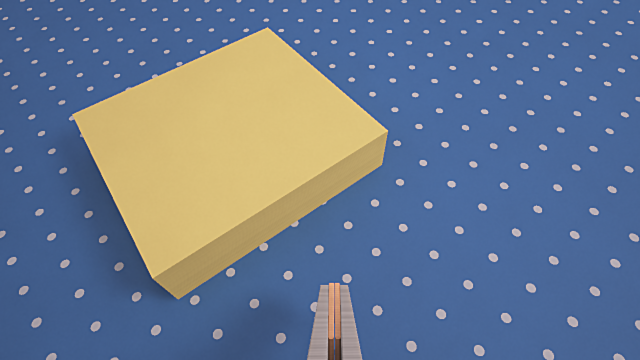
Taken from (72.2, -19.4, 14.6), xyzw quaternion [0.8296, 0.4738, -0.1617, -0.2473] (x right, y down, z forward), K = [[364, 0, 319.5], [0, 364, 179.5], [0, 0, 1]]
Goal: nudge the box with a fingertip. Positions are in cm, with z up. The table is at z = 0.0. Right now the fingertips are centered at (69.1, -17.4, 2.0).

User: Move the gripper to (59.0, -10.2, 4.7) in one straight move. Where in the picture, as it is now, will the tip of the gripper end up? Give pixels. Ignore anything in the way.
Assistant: (354, 17)

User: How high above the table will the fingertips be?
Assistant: 4.7 cm

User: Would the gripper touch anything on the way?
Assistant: No.

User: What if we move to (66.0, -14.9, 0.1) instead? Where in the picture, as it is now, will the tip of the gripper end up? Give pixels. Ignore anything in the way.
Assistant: (348, 221)

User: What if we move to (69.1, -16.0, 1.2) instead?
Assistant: (367, 284)

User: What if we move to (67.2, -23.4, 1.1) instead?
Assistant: (159, 346)

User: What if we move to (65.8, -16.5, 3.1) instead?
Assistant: (309, 199)
